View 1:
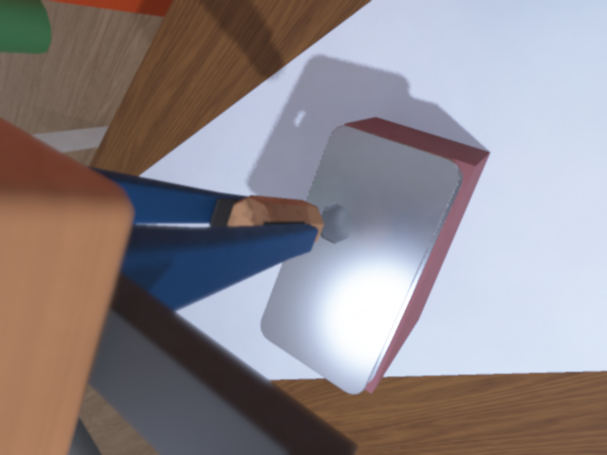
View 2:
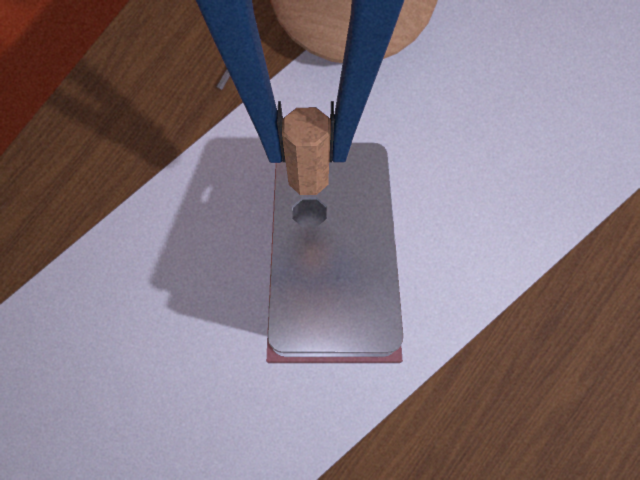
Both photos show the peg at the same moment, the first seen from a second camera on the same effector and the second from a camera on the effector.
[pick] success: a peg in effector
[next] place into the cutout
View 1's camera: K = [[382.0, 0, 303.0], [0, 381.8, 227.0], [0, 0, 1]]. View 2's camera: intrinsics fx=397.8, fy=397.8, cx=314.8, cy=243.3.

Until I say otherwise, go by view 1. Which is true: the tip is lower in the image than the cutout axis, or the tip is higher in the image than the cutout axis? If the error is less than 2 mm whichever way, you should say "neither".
neither

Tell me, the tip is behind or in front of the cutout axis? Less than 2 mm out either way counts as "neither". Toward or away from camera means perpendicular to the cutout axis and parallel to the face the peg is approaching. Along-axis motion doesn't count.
neither

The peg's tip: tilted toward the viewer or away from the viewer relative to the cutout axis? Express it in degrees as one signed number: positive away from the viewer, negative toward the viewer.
0

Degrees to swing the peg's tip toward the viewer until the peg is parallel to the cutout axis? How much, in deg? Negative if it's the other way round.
0
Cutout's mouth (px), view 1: [334, 223]
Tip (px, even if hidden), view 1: [303, 223]
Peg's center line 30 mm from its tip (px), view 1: [259, 224]
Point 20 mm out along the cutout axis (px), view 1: [315, 223]
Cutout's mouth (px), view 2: [309, 212]
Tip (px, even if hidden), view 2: [308, 178]
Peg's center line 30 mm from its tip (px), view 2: [306, 134]
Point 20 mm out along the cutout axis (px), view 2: [308, 191]
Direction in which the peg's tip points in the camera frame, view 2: [0.01, 0.39, 0.92]
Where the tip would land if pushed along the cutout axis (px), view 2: [309, 212]
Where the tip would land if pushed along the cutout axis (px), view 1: [334, 223]

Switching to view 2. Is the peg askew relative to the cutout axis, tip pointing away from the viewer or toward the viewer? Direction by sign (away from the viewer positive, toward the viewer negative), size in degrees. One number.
0
